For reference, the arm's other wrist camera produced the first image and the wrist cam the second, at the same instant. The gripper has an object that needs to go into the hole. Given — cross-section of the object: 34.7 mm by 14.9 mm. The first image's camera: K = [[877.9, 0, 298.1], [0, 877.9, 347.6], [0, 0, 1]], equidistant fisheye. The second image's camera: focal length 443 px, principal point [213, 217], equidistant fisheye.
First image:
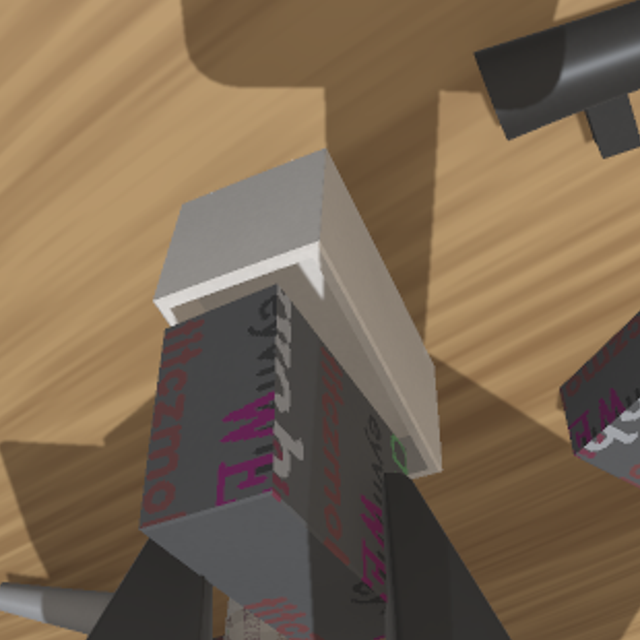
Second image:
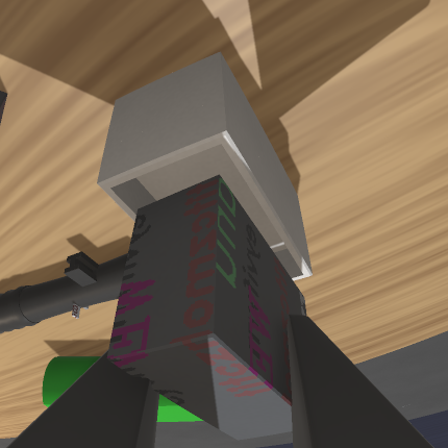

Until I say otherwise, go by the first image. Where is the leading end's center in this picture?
[294, 392]

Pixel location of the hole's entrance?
[308, 395]

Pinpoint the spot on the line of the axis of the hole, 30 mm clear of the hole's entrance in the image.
[295, 593]

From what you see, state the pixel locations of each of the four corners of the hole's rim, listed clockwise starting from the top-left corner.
[169, 308], [312, 257], [428, 469], [305, 501]

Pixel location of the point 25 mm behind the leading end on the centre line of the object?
[294, 572]

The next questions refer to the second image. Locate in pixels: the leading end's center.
[230, 257]

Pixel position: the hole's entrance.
[220, 237]

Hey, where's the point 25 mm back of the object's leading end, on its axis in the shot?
[228, 389]

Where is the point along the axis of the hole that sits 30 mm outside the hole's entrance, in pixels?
[227, 408]

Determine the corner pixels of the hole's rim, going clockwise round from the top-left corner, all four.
[110, 188], [221, 143], [303, 274], [219, 298]

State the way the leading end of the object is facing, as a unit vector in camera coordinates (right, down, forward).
[0.03, -0.70, 0.72]

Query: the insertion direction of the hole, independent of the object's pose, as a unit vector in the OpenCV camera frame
[-0.03, -0.77, 0.64]

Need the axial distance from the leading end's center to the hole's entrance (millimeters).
2.3 mm

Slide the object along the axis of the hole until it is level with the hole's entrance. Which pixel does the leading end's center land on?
[229, 246]

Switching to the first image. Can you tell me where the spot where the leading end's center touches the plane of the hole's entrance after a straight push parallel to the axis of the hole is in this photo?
[295, 379]

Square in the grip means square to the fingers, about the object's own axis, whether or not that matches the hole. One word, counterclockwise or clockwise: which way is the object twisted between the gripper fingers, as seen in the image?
counterclockwise

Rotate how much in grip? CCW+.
-29°

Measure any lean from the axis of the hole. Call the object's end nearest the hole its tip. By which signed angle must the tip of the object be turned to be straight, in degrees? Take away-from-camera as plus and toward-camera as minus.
+6°

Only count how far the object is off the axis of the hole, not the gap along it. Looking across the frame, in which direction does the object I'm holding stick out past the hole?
To the left.

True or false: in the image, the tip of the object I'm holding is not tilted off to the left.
False

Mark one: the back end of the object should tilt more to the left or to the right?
left

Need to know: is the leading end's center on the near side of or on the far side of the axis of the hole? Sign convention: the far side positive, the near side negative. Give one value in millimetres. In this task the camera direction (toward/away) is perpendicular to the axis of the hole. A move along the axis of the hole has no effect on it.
-2.6

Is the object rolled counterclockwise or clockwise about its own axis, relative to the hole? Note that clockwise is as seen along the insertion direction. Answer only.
counterclockwise

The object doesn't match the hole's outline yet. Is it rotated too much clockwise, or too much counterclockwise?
It's rotated too much counterclockwise.
